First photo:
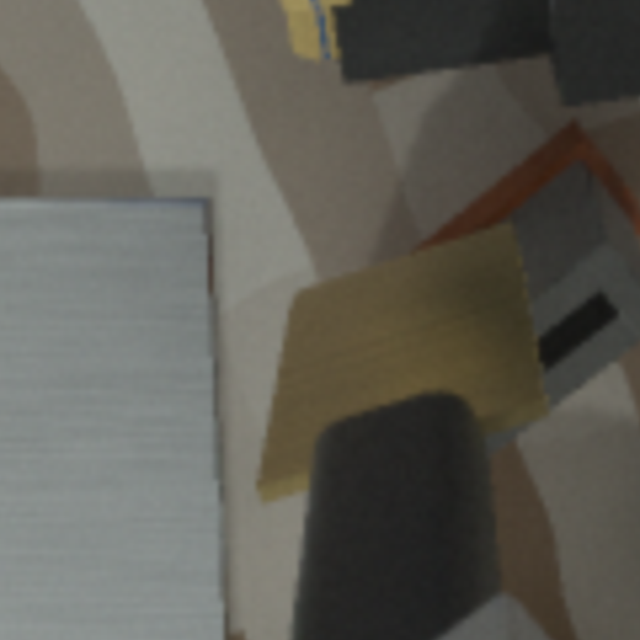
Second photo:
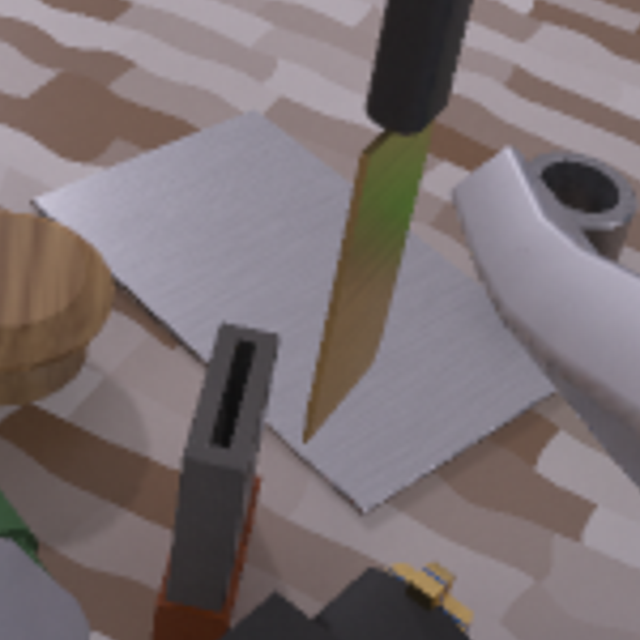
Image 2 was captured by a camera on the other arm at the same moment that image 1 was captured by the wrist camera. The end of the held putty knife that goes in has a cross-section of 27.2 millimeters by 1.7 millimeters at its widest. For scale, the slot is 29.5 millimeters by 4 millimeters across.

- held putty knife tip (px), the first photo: (404, 259)
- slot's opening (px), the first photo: (514, 377)
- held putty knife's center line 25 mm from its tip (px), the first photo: (403, 318)
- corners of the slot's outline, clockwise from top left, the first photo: (410, 438), (600, 289), (620, 314), (431, 462)
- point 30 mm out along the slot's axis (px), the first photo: (525, 460)
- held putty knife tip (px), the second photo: (338, 401)
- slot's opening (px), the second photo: (233, 392)
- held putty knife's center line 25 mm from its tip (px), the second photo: (360, 307)
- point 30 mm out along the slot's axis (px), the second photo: (251, 277)
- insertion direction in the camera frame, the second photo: [-0.12, 0.69, 0.71]
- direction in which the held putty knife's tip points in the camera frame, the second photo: [-0.12, 0.69, 0.71]
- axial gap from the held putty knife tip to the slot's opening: 2.6 mm
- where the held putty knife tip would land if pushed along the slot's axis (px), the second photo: (336, 411)
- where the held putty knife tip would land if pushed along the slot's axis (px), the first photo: (404, 253)
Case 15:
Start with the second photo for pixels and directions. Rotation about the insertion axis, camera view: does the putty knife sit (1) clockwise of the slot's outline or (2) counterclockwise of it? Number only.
1
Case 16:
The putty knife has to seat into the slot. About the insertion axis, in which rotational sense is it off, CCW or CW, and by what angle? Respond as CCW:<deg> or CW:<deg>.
CW:22
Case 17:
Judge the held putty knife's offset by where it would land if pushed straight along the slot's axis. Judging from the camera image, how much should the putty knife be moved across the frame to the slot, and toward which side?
20.3 mm toward the left
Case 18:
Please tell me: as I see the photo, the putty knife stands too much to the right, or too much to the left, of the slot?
Too much to the right
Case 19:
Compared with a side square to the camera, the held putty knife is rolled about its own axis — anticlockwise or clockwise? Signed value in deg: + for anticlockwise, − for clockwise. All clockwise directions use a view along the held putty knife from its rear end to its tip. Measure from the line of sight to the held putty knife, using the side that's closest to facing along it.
-20
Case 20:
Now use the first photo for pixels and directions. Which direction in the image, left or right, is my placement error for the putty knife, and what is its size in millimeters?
Left, 12.2 mm
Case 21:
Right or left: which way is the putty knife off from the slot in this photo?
It's off to the left.
